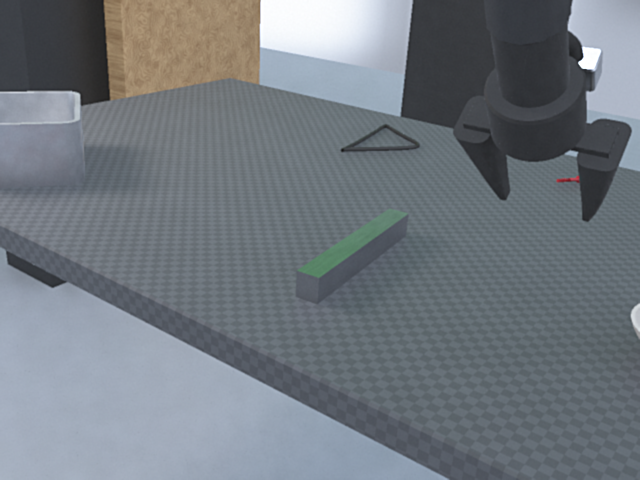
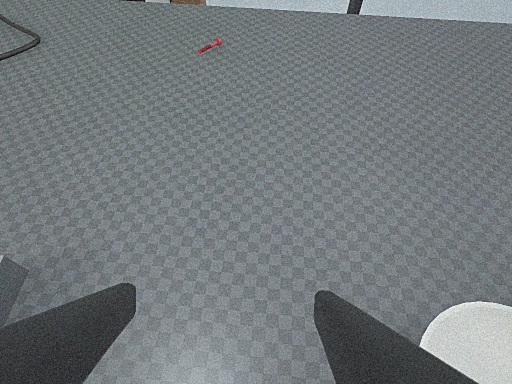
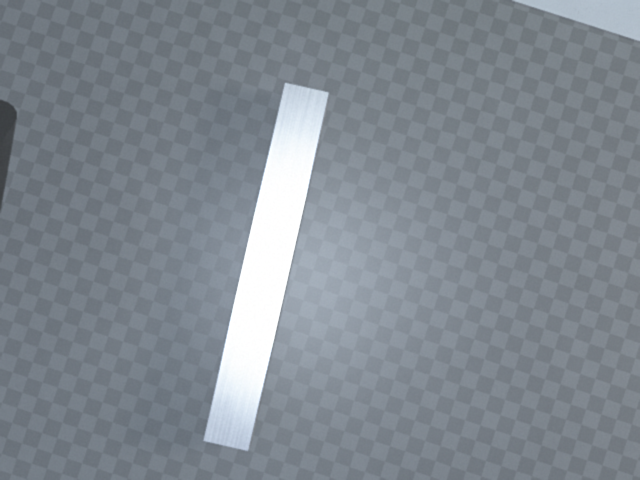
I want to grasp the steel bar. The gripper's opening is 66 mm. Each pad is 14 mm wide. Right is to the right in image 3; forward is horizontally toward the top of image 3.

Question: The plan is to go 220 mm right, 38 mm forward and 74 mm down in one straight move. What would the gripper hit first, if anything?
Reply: The steel bar
